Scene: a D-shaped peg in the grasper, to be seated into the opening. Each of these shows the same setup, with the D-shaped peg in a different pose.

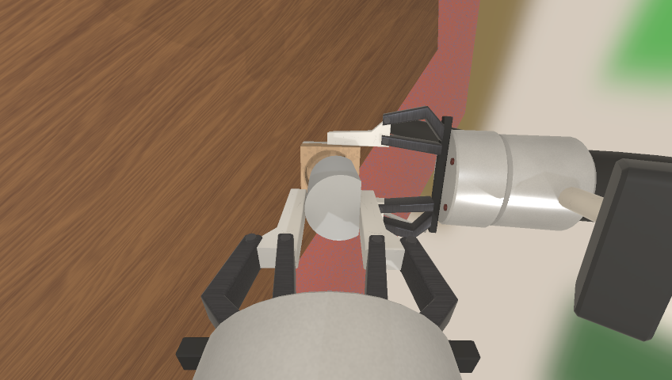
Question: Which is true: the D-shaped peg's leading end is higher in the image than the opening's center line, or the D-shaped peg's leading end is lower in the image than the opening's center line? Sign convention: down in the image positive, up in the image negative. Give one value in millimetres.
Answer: -0.4
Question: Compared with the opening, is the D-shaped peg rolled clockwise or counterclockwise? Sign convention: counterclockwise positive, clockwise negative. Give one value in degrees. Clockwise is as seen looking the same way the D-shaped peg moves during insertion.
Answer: 0
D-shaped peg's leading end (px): x=335, y=181
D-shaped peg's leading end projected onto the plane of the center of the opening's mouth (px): x=335, y=175
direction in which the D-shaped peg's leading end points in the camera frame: [-0.04, -0.30, 0.95]

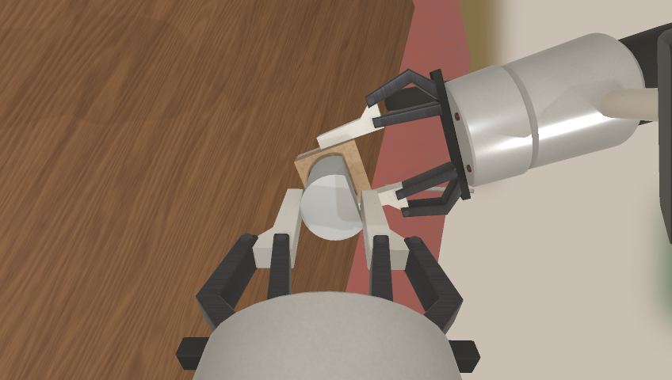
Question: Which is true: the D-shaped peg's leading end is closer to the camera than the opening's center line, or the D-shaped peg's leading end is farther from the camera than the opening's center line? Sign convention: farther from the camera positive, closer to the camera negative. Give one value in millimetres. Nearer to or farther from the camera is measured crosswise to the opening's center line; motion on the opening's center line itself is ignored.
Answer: 0.6
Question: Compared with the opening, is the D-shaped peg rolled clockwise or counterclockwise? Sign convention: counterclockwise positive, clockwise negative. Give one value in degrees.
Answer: 0
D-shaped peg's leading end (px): x=335, y=181
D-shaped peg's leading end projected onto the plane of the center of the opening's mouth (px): x=335, y=181
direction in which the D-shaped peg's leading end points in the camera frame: [-0.01, -0.30, 0.95]

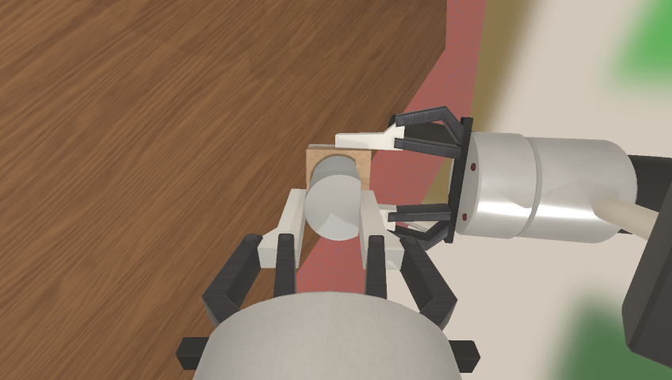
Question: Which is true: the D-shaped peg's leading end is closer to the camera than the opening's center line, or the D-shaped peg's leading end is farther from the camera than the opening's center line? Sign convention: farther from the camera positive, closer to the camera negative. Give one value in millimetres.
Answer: 0.0
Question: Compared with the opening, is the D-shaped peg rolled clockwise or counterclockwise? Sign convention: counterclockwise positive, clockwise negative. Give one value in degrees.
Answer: 0
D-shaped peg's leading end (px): x=338, y=181
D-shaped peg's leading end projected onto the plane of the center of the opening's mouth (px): x=338, y=181
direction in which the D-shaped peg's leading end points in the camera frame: [-0.01, -0.30, 0.95]

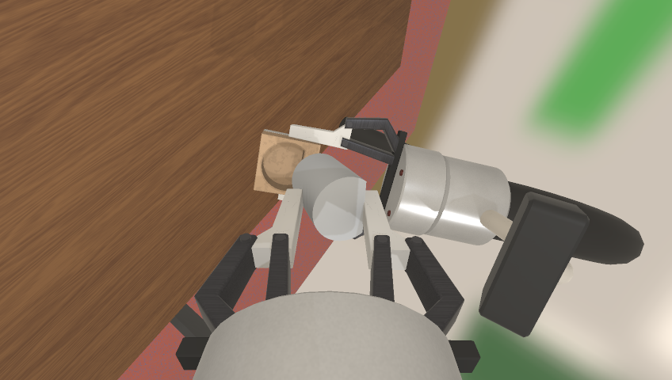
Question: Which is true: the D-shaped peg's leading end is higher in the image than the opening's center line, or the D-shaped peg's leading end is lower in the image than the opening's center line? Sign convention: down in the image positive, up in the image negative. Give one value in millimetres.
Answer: 2.0
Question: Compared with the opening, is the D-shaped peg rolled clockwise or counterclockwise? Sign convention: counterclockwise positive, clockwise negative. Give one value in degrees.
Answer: 11
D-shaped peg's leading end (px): x=318, y=179
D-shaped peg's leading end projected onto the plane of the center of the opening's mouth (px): x=314, y=169
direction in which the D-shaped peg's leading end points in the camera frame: [-0.34, -0.35, 0.87]
